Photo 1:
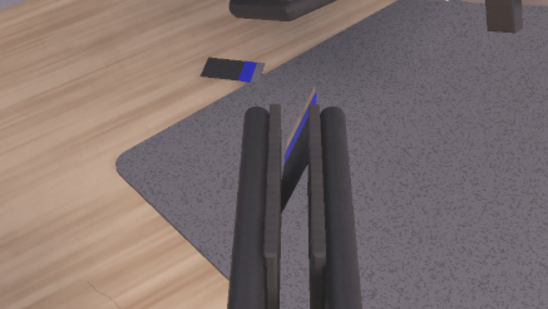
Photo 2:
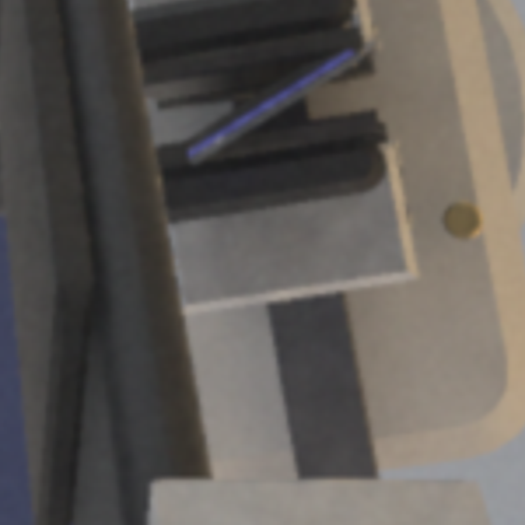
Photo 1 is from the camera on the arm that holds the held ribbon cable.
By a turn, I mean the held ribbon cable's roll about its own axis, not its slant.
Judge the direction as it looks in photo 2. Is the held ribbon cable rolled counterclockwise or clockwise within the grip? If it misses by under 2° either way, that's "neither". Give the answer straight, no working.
Counterclockwise
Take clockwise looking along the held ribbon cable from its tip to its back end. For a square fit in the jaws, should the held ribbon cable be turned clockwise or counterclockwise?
Clockwise
